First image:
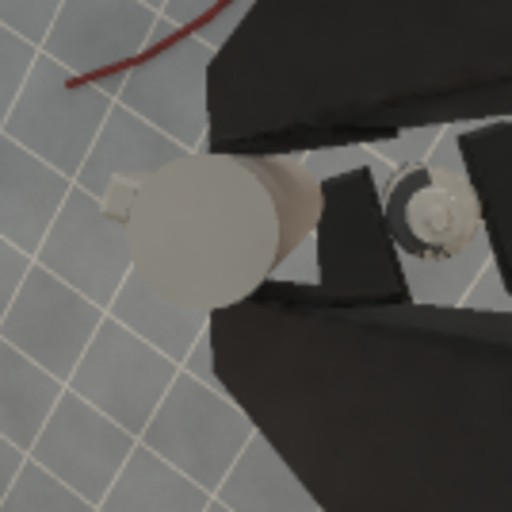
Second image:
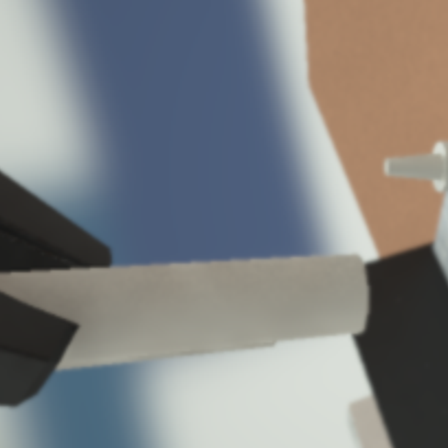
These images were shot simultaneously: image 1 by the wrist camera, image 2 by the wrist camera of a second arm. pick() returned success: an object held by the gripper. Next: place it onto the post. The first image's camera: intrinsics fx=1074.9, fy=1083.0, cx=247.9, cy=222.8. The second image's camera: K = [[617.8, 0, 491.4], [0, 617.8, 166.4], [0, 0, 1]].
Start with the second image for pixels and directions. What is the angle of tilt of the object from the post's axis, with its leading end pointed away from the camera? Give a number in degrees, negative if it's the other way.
0.0
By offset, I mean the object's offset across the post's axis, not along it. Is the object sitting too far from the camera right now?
Yes
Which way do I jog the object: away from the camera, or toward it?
toward
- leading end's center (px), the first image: (277, 202)
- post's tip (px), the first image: (440, 221)
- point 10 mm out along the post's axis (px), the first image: (445, 227)
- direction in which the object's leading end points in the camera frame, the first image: [0.13, -0.06, 0.99]
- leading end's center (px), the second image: (360, 292)
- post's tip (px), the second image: (386, 166)
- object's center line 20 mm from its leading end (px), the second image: (190, 306)
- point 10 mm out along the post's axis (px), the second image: (300, 166)
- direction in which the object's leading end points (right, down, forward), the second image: [0.92, 0.00, 0.39]
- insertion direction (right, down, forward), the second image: [0.92, 0.00, 0.39]
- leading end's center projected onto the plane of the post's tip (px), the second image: (372, 291)
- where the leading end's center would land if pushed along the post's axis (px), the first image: (278, 201)
